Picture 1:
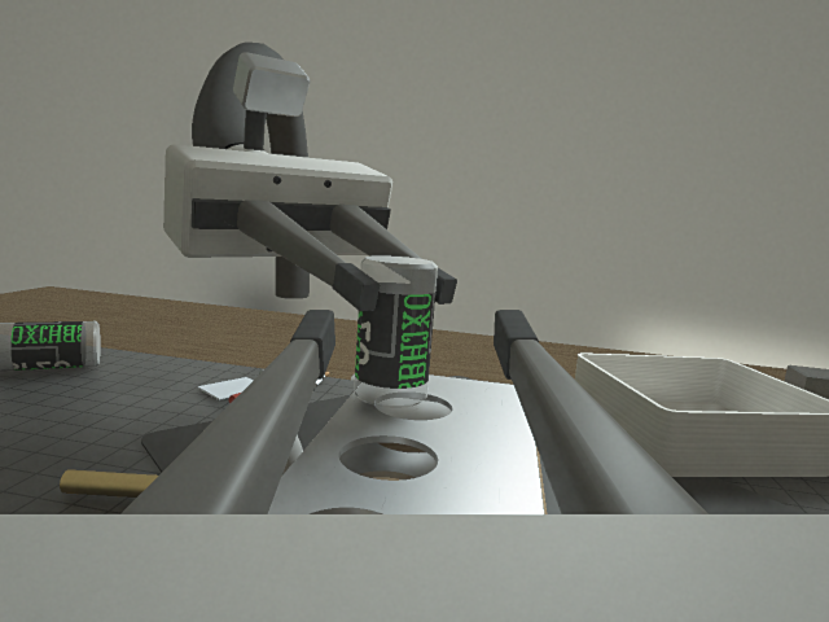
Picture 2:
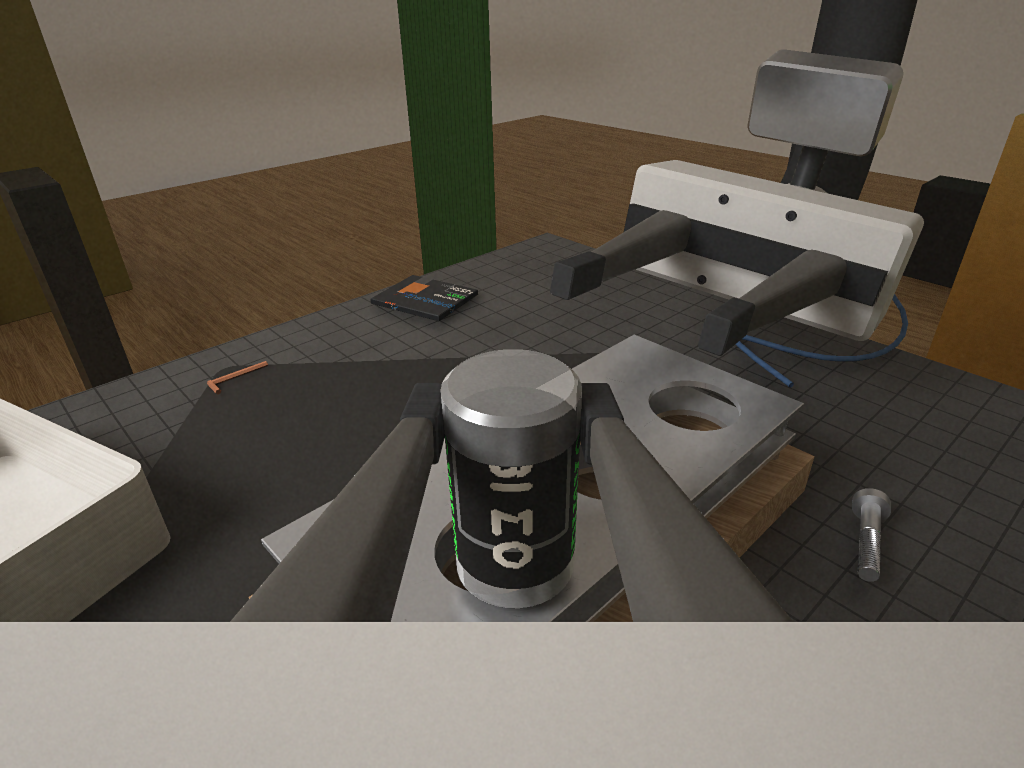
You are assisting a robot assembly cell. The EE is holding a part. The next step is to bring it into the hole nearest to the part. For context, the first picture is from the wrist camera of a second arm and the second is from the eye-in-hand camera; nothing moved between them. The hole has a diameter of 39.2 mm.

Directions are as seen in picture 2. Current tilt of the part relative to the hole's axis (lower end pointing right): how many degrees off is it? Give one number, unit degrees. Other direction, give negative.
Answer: 0.0
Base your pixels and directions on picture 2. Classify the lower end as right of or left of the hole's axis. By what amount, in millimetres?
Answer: right, 6.9 mm
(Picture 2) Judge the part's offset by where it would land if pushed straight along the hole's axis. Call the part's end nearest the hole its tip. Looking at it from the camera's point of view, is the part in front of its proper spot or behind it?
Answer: front
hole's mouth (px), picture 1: [413, 405]
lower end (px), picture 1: [390, 396]
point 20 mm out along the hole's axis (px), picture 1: [416, 366]
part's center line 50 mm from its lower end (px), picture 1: [397, 298]
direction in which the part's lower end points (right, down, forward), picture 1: [-0.07, 0.98, 0.19]
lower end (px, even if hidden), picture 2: [515, 564]
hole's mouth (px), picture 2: [493, 547]
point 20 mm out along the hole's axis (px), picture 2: [491, 501]
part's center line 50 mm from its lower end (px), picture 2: [512, 438]
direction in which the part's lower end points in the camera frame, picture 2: [0.02, 0.85, 0.53]
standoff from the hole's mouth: 2.6 mm
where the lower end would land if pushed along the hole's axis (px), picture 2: [515, 570]
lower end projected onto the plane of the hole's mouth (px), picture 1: [390, 401]
